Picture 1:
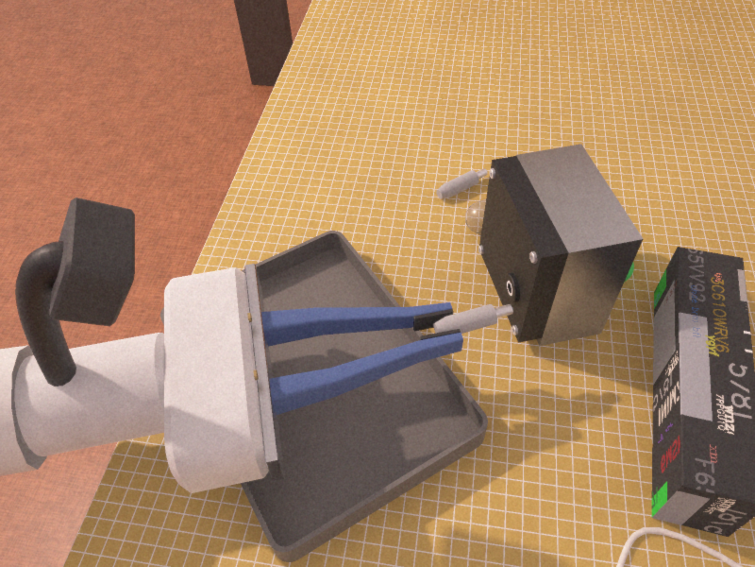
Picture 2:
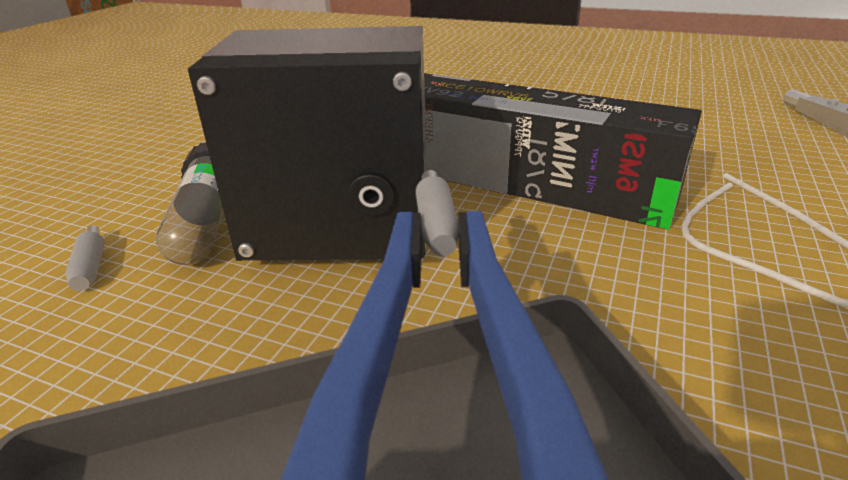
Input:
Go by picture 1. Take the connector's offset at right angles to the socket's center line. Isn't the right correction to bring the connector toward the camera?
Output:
No

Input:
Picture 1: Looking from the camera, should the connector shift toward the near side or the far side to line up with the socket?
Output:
Far side

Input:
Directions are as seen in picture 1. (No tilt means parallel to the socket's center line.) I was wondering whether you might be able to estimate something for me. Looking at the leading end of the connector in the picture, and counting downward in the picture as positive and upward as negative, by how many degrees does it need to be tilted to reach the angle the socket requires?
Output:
+4°

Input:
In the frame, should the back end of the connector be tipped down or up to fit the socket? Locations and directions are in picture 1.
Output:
up

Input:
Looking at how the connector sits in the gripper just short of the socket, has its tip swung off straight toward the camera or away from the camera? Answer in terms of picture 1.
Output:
Its tip has swung 3° away from the camera.

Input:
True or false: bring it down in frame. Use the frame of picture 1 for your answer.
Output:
False

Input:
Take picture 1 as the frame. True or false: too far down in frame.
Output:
True
